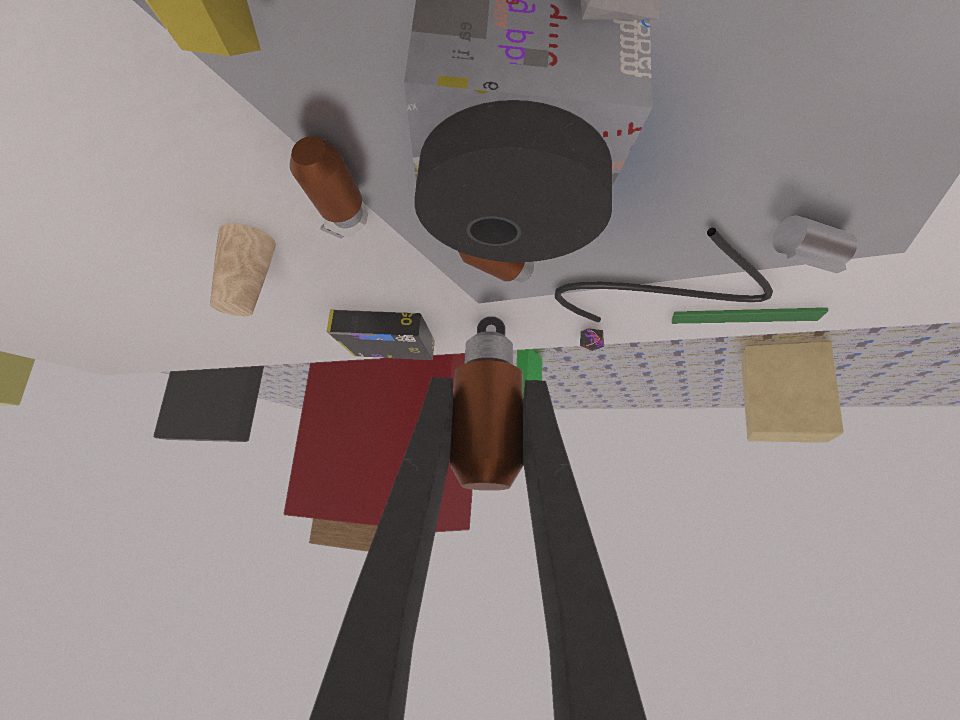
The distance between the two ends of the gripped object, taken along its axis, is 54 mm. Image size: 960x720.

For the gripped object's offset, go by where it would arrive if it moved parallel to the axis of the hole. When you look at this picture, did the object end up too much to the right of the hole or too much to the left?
right

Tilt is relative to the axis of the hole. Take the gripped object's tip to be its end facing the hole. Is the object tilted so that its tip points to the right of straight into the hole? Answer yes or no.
no

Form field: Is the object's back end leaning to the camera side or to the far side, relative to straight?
The back end leans 7° to the camera side.

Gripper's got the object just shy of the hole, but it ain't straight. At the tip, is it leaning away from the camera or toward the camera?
Away

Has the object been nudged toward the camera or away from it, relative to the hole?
Away from it

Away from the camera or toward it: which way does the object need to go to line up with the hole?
toward

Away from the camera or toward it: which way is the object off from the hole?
away
